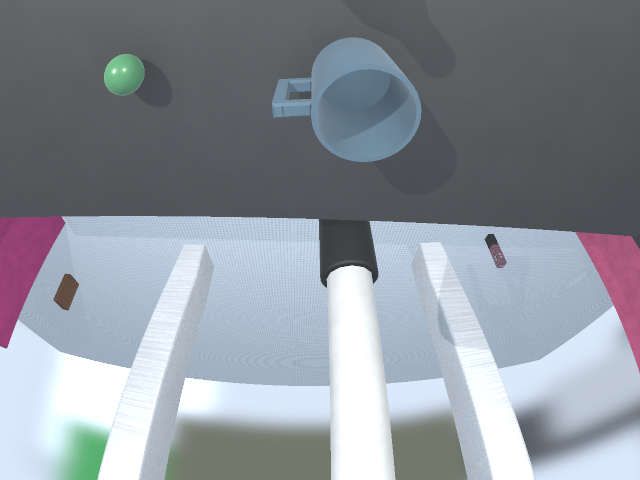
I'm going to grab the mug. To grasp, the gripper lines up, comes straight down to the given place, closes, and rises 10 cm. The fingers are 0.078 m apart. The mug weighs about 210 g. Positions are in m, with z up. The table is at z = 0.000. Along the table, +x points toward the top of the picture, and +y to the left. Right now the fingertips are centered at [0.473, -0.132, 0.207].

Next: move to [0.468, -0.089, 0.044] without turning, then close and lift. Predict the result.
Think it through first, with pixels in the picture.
Open fingertips: [212, 101] and [307, 96]
Their height above the table: 0.044 m
Way in: a finger hits the mug at [311, 117].
Answer: A finger hits the mug on the way in.

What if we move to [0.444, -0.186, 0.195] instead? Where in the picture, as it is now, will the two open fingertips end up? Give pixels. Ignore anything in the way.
[345, 273] and [490, 268]

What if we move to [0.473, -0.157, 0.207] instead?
[274, 255] and [472, 253]

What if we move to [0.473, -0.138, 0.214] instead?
[222, 271] and [434, 269]

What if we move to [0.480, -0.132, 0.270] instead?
[168, 424] and [460, 421]

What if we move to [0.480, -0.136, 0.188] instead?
[226, 208] and [418, 207]

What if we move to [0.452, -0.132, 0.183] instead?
[232, 242] and [394, 241]

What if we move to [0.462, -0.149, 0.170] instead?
[268, 208] and [427, 209]

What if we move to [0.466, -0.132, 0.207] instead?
[215, 268] and [410, 266]
